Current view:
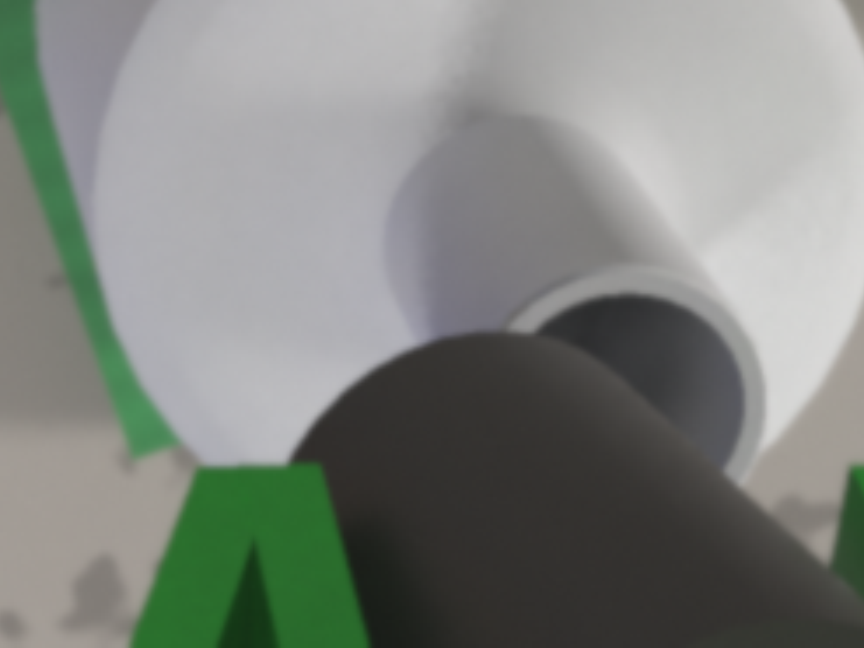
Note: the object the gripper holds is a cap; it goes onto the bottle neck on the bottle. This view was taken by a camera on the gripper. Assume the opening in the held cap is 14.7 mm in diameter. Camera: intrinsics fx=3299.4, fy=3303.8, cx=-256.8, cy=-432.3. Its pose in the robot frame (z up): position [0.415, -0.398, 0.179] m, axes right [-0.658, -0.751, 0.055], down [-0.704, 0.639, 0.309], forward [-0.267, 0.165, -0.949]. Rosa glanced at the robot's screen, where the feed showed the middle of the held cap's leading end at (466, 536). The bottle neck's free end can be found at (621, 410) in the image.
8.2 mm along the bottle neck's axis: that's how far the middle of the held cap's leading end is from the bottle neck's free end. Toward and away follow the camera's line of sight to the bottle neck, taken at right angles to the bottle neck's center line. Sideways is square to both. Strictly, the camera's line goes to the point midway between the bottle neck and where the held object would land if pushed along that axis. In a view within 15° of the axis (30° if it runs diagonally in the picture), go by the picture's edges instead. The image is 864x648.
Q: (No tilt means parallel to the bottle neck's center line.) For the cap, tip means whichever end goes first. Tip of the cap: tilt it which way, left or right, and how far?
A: 10° to the right
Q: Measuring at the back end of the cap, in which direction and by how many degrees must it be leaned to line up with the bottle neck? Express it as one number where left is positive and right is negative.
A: +10°
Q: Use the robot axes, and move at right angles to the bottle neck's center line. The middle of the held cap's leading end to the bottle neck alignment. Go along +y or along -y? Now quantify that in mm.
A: 7.4 mm -y
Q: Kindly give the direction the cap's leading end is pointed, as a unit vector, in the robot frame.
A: [0.00, 0.20, -0.98]
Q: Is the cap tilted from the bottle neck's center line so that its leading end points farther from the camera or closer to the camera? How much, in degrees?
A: 6° closer
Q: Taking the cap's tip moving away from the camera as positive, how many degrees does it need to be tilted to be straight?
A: 6°
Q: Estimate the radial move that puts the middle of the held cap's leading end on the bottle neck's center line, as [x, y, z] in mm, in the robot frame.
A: [-4.3, -7.4, 0.2]
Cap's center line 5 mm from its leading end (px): (518, 595)
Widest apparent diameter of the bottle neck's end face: 305 px
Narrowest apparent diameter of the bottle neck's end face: 280 px
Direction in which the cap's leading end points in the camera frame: [-0.20, -0.18, 0.96]
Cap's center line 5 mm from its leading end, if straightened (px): (494, 596)
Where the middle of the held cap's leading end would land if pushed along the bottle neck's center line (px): (423, 446)
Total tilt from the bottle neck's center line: 11°
